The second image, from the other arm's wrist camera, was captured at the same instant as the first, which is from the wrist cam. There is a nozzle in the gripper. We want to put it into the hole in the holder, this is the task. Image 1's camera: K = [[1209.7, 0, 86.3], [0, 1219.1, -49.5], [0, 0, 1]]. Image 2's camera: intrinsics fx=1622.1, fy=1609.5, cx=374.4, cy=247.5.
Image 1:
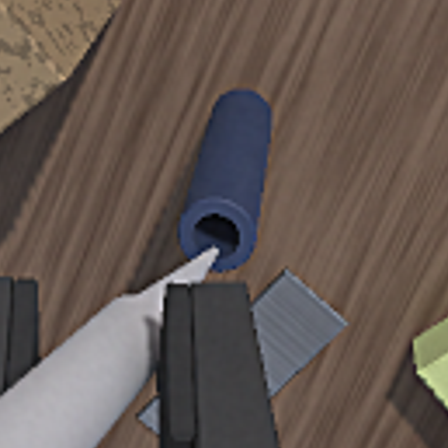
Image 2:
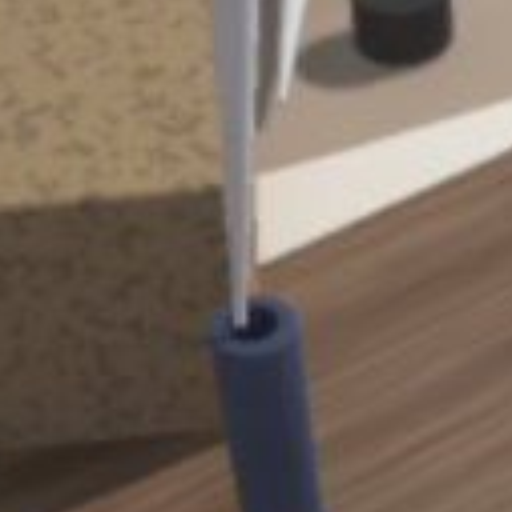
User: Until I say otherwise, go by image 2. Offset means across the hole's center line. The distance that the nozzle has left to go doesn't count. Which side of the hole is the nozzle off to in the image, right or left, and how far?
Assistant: Left, 1.5 mm
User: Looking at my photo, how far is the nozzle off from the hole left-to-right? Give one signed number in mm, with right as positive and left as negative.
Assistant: -1.5 mm
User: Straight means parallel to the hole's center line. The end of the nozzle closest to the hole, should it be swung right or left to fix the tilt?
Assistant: It should be swung right.
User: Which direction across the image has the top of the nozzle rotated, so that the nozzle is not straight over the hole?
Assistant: Right
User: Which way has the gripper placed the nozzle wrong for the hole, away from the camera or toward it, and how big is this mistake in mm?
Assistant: Toward the camera, 1.1 mm.
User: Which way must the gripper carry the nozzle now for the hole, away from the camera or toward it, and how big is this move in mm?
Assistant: Away from the camera, 1.1 mm.
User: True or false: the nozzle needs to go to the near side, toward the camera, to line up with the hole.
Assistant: False
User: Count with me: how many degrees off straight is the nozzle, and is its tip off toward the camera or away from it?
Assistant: 13.9 degrees, toward the camera.
